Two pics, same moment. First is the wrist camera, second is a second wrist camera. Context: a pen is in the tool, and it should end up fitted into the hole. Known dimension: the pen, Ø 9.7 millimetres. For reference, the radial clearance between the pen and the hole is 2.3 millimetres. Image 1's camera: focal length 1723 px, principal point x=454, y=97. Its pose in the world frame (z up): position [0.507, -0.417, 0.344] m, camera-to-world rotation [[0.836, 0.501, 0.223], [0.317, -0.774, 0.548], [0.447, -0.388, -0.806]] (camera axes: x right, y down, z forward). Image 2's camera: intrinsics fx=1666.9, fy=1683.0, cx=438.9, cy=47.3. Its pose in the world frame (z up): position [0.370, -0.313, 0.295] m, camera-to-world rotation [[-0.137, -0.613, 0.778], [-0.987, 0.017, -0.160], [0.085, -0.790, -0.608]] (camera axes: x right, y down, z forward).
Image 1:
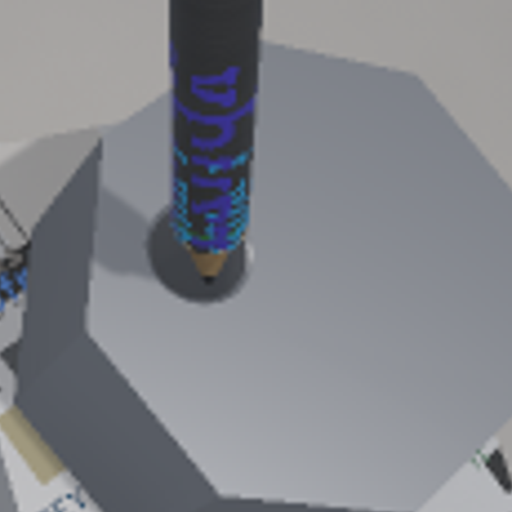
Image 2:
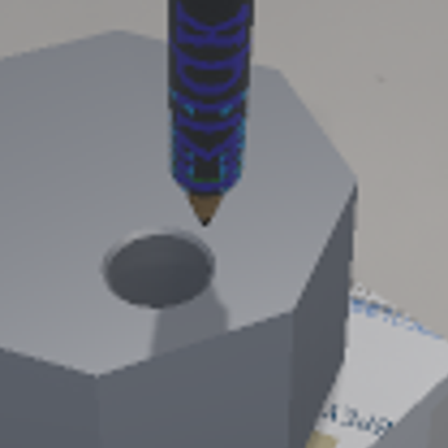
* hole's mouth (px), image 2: x=159, y=266
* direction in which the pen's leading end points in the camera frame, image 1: [-0.13, 0.53, 0.84]
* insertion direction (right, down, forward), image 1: [-0.45, 0.39, 0.81]
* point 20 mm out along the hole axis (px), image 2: x=156, y=160
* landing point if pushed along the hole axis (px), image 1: x=194, y=294
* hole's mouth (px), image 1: x=200, y=249
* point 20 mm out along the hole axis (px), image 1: x=250, y=202
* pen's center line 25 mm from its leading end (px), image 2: x=207, y=136
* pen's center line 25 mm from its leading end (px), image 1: x=211, y=192

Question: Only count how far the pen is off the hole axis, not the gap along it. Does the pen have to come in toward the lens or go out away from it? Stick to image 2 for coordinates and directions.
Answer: in

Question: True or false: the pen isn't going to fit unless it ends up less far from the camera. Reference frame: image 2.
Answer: True
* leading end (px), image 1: x=208, y=281

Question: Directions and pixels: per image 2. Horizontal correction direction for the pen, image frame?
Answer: left

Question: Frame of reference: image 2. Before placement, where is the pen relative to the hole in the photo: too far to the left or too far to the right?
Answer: It's too far to the right.
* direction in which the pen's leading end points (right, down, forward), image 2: [-0.13, 0.53, 0.84]

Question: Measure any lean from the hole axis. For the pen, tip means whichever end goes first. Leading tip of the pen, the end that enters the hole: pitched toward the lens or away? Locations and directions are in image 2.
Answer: Away

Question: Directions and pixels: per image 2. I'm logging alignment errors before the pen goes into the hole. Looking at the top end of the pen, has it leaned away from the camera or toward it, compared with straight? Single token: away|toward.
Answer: toward
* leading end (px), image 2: x=204, y=223
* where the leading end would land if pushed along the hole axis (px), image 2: x=204, y=255
